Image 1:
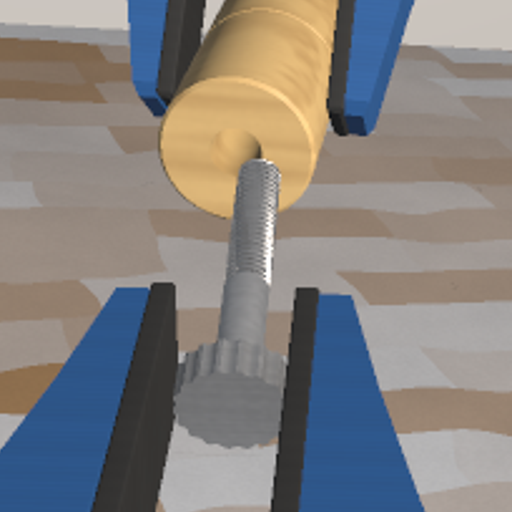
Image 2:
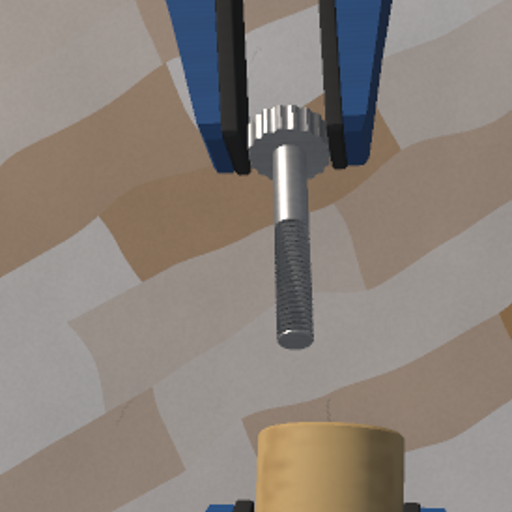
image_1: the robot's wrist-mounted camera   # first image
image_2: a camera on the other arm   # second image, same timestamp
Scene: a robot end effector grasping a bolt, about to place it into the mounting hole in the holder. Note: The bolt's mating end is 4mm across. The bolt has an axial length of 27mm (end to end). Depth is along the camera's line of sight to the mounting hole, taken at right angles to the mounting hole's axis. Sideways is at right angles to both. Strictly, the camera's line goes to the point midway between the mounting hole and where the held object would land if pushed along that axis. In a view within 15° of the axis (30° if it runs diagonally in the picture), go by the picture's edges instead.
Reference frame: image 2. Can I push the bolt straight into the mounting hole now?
Not yet. Tilt the bolt's tail end 3.5° right and 15.7° toward the camera, pivoting on its tip. Move the bolt 4 mm right and 2 mm away from the camera. Then guide it straight in.
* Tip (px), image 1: (259, 173)
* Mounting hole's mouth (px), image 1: (235, 152)
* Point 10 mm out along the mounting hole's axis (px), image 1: (216, 200)
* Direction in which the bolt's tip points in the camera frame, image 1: [0.02, -0.69, 0.72]
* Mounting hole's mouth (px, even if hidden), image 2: (332, 434)
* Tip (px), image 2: (295, 341)
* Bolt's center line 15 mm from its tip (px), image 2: (291, 223)
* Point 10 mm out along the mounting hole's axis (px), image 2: (334, 343)
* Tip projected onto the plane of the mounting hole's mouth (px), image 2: (292, 429)
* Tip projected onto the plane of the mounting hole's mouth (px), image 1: (276, 129)
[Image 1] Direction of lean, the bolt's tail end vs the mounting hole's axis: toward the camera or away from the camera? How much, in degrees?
13.0° away
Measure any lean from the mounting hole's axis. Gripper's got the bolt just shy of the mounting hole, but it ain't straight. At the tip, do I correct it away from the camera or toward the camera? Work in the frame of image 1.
Away
